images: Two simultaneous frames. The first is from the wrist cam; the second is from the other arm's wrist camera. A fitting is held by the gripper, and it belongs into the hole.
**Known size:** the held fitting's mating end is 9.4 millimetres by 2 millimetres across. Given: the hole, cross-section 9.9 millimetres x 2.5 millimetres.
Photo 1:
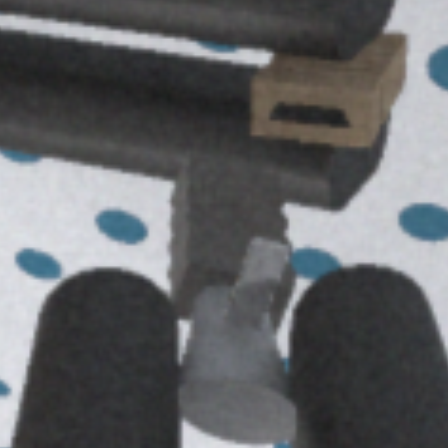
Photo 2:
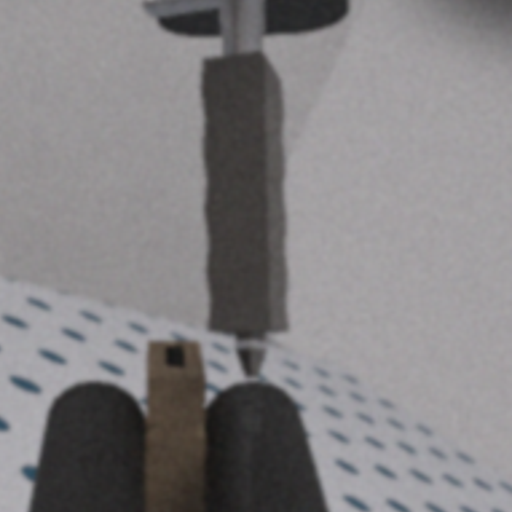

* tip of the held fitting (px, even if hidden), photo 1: [224, 172]
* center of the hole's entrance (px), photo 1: [309, 114]
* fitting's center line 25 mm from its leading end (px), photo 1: [229, 261]
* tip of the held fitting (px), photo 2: [251, 378]
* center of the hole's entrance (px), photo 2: [174, 355]
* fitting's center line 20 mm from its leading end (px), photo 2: [246, 201]
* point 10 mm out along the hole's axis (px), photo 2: [175, 277]
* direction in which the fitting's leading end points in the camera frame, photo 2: [0.03, 1.00, 0.06]
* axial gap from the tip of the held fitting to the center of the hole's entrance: 1 mm
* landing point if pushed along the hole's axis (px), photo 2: [251, 383]
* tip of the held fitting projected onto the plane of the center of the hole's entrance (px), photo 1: [226, 170]
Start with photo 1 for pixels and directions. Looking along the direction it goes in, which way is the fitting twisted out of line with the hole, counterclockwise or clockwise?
It's twisted 17.5° clockwise out of line.
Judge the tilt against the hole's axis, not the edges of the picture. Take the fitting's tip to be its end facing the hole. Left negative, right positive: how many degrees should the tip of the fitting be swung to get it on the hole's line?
18.6°
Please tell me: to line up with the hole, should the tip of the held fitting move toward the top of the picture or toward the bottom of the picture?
up
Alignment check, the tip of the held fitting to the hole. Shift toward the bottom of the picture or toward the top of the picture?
up
